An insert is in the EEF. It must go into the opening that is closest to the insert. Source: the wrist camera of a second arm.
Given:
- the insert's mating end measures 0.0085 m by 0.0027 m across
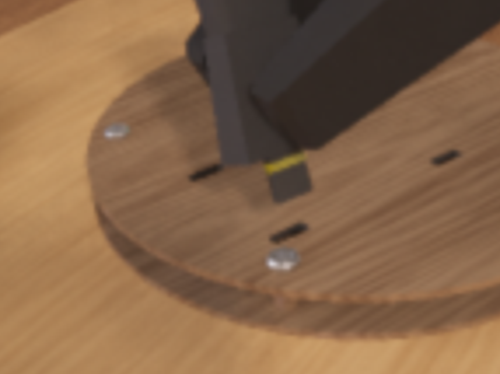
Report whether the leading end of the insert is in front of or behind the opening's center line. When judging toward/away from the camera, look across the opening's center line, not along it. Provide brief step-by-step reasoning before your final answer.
Tip at (294, 196), opening at (289, 232)
Gap along the axis ≈ 12.5 mm
Pushed straight in, it lands at (296, 249)
Its miss has a component of 16.7 px toward the viewer
Scale that way ≈ 2.89 px/mm
Offset = 16.7 / 2.89 = 5.8 mm
So: In front
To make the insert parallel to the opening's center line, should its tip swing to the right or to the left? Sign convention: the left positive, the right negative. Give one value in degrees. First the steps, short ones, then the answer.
Tip at (294, 196)
30 mm back along its center line: (254, 44)
If it were straight, that would be at (289, 51)
The difference has a component of 35.4 px to the left
At about 5.57 px/mm, that's 35.4 / 5.57 = 6.4 mm
Its top leans asin(6.4 / 30) = 12° that way, so its tip points to the right
So: 12
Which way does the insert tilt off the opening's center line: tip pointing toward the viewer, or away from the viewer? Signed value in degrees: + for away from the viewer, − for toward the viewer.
-20
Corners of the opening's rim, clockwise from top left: (266, 237), (301, 220), (312, 228), (276, 245)
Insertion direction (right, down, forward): [-0.01, 0.82, 0.57]
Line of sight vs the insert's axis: 77°
